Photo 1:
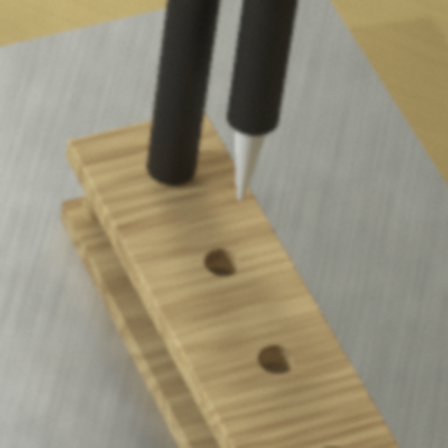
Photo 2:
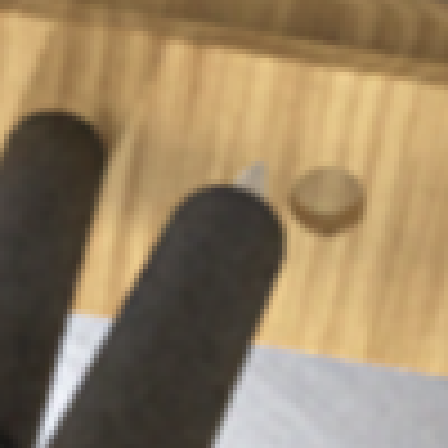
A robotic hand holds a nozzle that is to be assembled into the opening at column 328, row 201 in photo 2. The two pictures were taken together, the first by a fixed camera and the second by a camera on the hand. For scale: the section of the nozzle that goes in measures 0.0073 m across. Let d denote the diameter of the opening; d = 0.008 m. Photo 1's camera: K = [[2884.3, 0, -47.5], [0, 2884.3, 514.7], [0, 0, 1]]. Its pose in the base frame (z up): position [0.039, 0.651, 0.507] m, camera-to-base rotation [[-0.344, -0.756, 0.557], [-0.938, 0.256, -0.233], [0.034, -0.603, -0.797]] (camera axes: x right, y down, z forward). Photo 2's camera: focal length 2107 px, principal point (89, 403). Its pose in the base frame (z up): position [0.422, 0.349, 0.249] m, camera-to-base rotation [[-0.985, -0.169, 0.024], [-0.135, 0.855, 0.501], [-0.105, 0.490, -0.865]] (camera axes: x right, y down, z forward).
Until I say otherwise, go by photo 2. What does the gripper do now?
Swing the nozzle's rear end 7° right and 4° away from the camera, pivoting on its leading end. Move the nozzle 0.0070 m right and 0.0076 m away from the camera. Then push it straight in.
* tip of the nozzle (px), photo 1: (240, 198)
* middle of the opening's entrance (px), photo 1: (222, 262)
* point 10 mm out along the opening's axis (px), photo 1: (227, 231)
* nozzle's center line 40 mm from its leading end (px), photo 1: (263, 45)
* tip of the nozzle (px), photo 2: (260, 168)
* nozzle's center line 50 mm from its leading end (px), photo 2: (166, 371)
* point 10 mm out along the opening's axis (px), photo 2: (327, 242)
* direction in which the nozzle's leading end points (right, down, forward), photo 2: [0.22, -0.41, 0.88]
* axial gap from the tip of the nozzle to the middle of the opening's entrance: 0.0098 m
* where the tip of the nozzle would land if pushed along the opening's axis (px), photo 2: (263, 130)
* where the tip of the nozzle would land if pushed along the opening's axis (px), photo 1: (235, 229)
